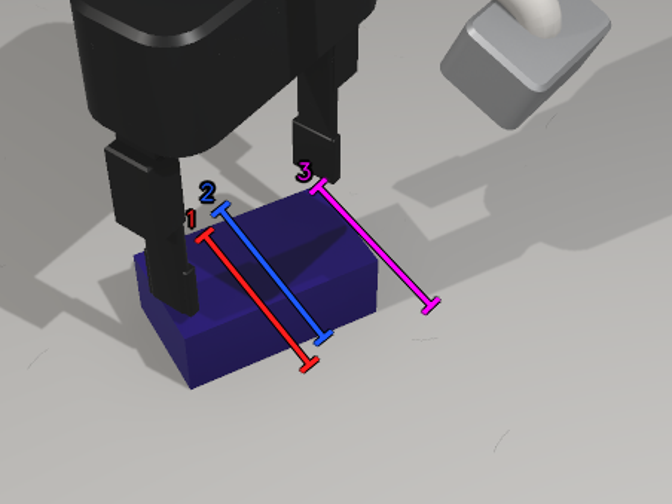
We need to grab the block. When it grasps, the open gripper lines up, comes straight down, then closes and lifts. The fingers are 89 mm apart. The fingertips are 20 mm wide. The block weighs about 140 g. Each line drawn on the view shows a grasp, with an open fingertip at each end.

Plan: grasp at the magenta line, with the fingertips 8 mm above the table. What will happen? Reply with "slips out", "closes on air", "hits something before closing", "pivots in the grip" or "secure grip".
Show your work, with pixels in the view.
Open fingertips: [318, 186] and [431, 305]
Way in: clear.
Between the pads: nothing. They close 3 mm to the side of it.
Answer: closes on air
